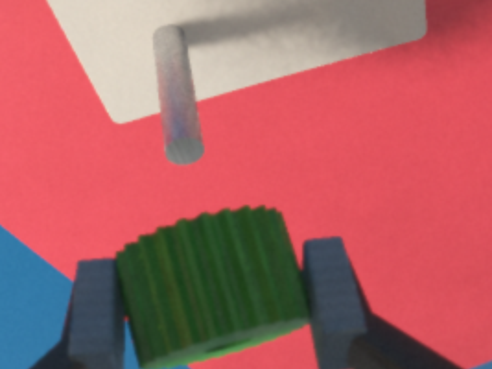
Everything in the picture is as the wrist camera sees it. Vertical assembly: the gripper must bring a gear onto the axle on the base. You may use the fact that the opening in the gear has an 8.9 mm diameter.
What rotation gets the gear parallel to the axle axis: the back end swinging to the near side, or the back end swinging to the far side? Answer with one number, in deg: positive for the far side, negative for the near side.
-20

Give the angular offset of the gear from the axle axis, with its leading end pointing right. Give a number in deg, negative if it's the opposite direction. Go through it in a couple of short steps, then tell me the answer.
Leading end at (198, 241)
10 mm back along its center line: (213, 293)
If it were straight, that would be at (204, 288)
The difference has a component of 7.5 px right
At about 5.71 px/mm, that's 7.5 / 5.71 = 1.3 mm
Its back end leans asin(1.3 / 10) = 7° that way, so its leading end points left
=> -7

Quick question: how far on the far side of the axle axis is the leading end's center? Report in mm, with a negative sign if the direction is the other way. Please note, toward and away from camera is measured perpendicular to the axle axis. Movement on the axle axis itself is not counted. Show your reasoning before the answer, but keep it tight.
Leading end at (198, 241), axle at (184, 151)
Gap along the axis ≈ 23.6 mm
Pushed straight on, it lands at (185, 147)
Its miss has a component of 4.0 px to the near side
Scale that way ≈ 3.35 px/mm
Offset = 4.0 / 3.35 = 1.2 mm
=> -1.2
